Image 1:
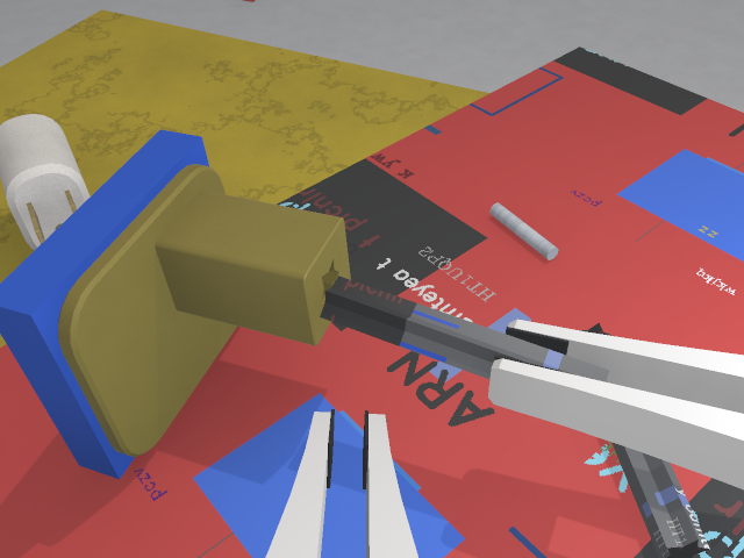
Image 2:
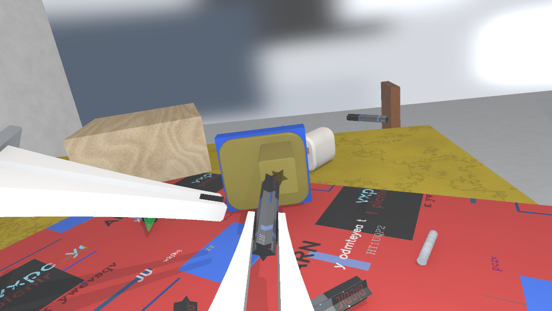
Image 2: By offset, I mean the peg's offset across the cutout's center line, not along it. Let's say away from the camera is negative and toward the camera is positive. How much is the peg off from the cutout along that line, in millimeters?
-0.9 mm

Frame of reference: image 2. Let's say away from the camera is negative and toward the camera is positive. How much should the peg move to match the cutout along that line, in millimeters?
+0.9 mm

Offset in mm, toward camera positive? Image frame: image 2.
-0.9 mm

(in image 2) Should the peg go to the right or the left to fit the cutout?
It should go to the right.

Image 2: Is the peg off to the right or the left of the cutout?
It's off to the left.

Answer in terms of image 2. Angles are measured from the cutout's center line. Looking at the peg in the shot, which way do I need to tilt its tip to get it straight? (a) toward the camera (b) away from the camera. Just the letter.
b

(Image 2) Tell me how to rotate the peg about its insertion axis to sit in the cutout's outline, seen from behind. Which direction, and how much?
Counterclockwise, 9.9 degrees

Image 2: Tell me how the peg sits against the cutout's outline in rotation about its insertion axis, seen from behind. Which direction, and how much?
Clockwise, 9.9 degrees

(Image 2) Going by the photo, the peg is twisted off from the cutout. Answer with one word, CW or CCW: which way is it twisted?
CW

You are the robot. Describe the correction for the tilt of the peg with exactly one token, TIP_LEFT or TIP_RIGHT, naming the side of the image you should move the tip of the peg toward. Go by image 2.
TIP_LEFT

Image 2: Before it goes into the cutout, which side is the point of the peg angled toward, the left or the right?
It's angled toward the right.
